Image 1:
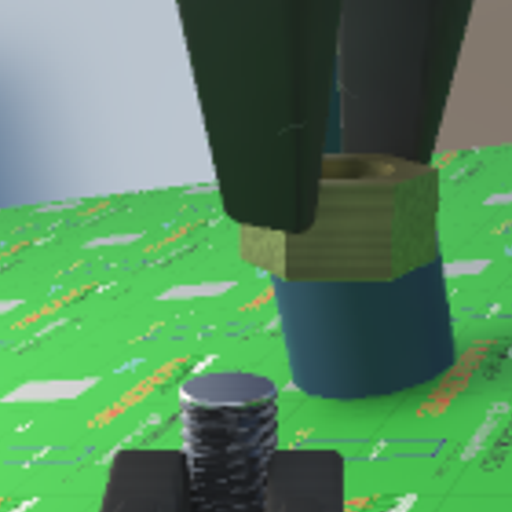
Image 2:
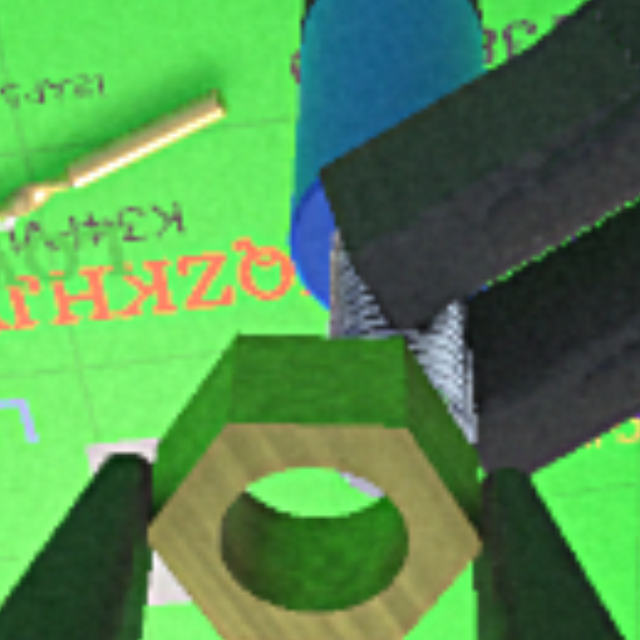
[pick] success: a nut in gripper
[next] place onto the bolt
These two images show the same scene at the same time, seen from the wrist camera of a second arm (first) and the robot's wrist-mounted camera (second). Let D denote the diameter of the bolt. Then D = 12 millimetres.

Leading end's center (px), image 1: (338, 260)
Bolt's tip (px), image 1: (228, 386)
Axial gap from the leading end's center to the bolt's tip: 15 mm
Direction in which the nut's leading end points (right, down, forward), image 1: [0.00, 0.92, 0.40]
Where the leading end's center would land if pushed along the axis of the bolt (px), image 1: (337, 387)
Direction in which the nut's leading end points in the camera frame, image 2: [0.06, -0.43, 0.90]
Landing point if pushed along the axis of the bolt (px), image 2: (322, 325)
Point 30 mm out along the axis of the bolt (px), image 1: (219, 124)

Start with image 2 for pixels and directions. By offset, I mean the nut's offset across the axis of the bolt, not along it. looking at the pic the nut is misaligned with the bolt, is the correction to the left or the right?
to the right

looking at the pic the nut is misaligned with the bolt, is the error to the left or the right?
to the left
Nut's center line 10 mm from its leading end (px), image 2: (313, 540)
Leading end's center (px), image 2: (317, 448)
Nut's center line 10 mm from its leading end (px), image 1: (338, 170)

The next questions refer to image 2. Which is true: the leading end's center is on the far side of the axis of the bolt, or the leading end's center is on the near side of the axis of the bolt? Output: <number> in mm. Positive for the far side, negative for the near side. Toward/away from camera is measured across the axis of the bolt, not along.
-11

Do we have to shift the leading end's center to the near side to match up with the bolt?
No
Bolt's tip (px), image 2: (400, 446)

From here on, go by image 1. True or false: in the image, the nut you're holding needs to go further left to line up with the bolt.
True
